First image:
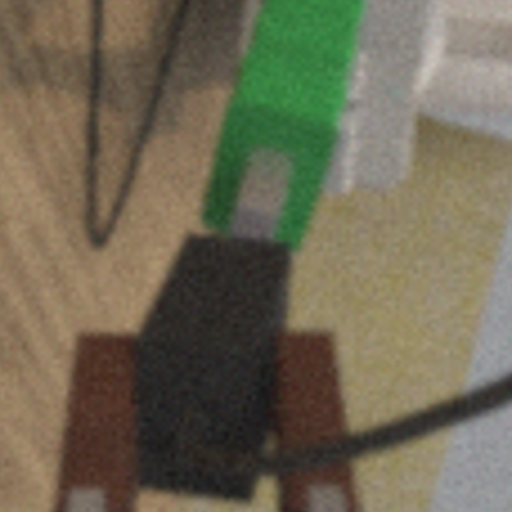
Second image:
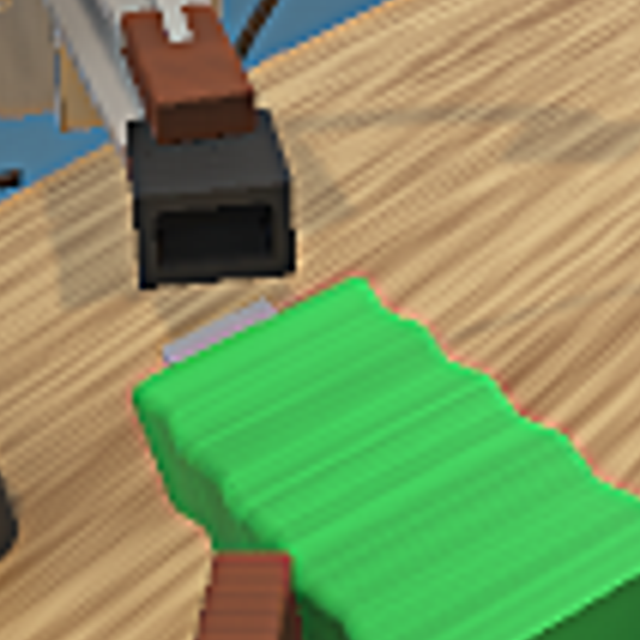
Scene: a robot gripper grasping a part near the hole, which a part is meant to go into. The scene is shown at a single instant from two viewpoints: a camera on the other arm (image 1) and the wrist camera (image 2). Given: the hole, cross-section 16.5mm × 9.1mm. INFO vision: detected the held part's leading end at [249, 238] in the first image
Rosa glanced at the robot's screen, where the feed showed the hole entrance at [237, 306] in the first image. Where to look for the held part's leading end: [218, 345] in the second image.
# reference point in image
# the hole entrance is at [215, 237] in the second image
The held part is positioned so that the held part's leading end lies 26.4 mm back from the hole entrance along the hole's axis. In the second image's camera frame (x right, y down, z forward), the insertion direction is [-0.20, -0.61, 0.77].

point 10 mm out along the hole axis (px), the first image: [249, 274]
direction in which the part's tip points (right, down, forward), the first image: [-0.21, 0.74, -0.64]
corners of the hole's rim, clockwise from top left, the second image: [153, 212], [274, 201], [276, 261], [157, 272]
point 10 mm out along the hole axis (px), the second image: [221, 268]
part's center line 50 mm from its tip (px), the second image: [425, 549]
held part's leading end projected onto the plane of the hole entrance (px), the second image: [202, 254]
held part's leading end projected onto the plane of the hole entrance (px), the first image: [220, 316]
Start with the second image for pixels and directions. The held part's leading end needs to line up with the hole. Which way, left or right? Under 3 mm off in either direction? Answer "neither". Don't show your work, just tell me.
neither
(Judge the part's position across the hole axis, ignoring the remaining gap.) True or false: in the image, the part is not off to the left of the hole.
False
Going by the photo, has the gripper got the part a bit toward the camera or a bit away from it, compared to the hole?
A bit away from the camera, 2.2 mm.
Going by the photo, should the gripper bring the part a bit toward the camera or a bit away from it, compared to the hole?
A bit toward the camera, 2.2 mm.
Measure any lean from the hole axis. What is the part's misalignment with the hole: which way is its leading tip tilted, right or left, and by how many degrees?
Left, 19 degrees
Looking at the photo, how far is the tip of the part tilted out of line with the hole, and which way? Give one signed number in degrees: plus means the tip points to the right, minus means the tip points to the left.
-19°
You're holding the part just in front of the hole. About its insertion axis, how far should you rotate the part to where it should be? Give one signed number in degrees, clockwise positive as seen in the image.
+13°
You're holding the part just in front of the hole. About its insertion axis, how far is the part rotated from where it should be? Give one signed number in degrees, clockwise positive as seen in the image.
-13°
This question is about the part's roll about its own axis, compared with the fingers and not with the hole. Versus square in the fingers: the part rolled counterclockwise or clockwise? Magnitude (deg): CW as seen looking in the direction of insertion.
counterclockwise, 11°
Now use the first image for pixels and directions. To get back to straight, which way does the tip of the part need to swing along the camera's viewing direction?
Toward the camera
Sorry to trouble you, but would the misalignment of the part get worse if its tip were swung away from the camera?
Yes
